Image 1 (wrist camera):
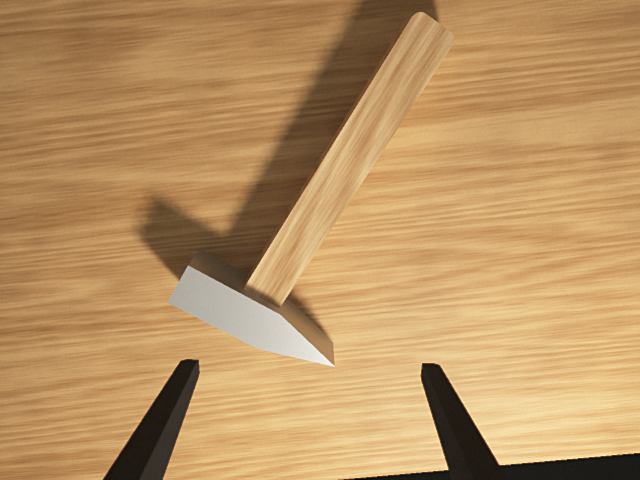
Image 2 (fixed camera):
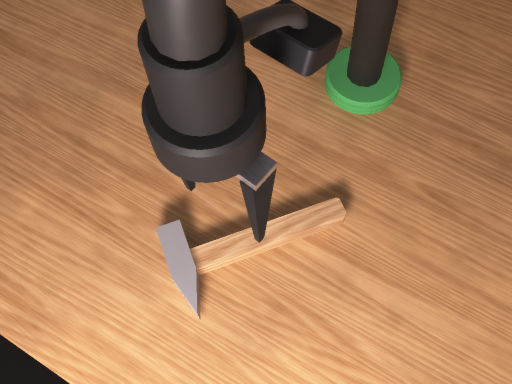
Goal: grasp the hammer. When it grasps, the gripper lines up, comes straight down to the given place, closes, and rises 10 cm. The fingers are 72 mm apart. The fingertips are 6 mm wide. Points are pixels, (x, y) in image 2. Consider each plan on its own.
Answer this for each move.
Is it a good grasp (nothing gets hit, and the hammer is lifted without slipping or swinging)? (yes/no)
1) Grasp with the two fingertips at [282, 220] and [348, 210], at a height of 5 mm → no
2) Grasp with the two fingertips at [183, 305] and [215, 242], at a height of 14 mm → no
